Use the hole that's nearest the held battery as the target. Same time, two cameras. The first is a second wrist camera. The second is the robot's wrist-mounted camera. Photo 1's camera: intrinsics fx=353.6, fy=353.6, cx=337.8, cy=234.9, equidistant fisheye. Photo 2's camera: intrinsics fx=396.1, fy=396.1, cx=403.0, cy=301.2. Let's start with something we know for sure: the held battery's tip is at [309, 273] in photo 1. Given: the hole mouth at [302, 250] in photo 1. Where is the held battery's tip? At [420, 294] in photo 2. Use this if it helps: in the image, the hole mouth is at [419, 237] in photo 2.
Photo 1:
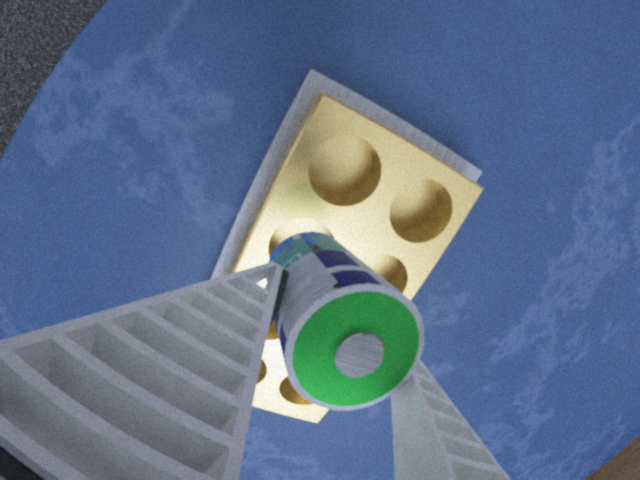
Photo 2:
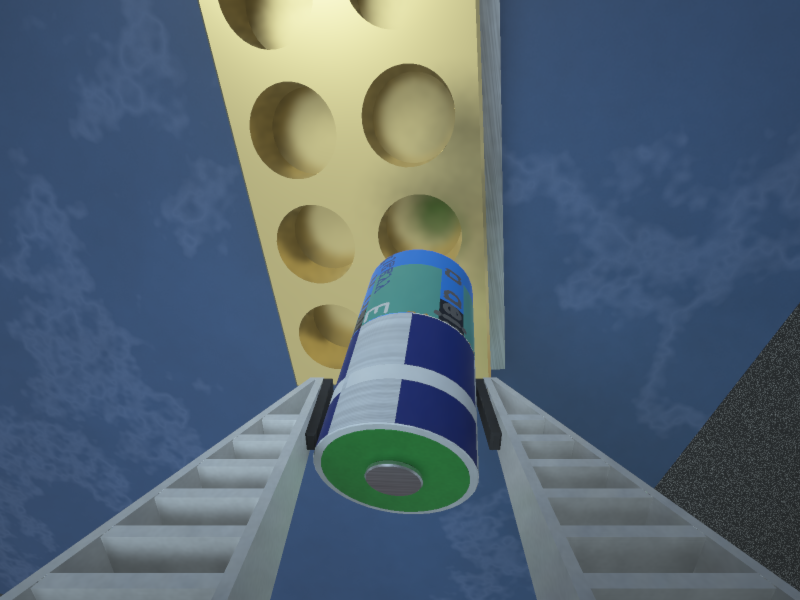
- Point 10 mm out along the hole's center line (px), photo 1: [303, 259]
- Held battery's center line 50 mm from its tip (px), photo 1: [345, 332]
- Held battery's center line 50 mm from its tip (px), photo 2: [401, 427]
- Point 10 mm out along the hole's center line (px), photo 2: [417, 243]
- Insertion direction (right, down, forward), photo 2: [0.12, -0.40, 0.91]
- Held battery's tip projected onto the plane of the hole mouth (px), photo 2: [428, 257]
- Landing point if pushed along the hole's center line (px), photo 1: [304, 233]
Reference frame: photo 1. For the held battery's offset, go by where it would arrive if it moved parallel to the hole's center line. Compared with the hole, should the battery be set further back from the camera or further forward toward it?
Further back
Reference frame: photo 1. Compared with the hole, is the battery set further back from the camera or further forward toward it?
Further forward
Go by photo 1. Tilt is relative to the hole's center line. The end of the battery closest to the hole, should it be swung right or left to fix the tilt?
It should be swung right.
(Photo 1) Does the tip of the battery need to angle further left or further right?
Further right
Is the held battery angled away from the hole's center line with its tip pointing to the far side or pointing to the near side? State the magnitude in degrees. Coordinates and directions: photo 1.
Far side, 11°
